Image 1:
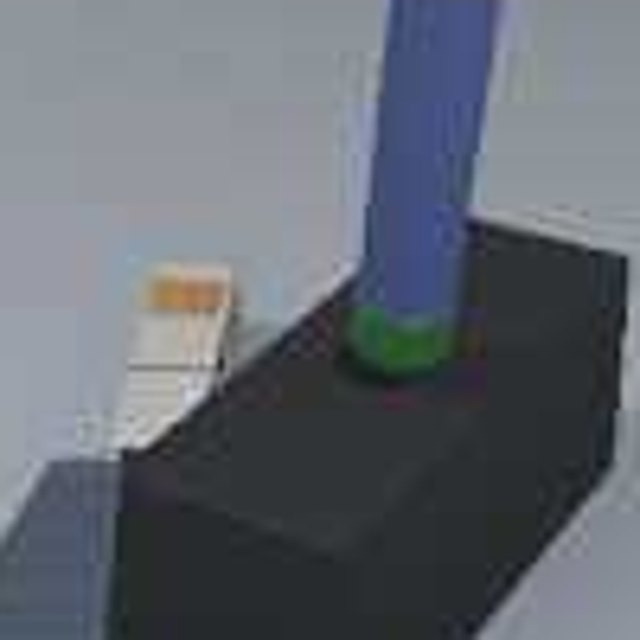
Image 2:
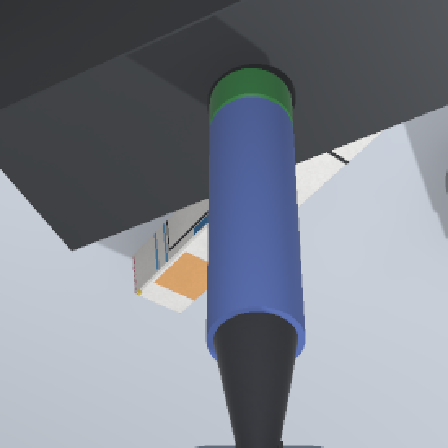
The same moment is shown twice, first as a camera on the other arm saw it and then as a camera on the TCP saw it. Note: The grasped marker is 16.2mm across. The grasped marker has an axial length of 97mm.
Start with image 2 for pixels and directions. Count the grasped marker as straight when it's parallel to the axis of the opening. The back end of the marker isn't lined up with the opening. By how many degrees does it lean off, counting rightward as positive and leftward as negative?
-5°
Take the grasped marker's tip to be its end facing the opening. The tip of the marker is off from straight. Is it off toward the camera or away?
away
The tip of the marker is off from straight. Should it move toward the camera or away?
toward
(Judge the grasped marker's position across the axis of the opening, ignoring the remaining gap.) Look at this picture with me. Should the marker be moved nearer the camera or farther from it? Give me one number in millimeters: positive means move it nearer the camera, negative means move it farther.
-3.3 mm
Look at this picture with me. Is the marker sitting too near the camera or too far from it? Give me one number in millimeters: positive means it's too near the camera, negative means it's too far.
+3.3 mm
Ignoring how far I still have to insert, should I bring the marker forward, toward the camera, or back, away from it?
I should bring it back.
